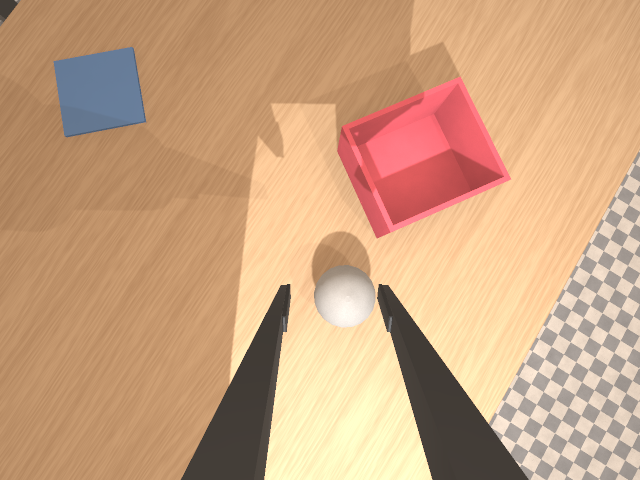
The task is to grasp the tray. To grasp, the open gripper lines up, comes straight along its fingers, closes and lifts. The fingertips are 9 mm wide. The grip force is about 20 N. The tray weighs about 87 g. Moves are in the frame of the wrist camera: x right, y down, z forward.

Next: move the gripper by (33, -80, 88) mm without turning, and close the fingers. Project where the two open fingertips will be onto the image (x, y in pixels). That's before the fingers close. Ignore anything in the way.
(341, 174) and (398, 175)

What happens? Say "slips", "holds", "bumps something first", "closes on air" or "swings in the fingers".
holds

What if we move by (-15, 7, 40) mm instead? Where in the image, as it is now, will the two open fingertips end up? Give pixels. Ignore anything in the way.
(273, 291) and (343, 291)

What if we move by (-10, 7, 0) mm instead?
(271, 303) and (358, 303)

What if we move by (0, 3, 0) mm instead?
(290, 297) and (377, 297)

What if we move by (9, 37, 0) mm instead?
(307, 361) and (394, 361)

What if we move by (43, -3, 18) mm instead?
(368, 280) and (446, 280)

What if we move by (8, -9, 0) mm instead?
(305, 274) and (392, 274)

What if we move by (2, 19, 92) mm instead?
(302, 295) and (358, 295)

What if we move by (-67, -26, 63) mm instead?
(207, 240) and (270, 241)
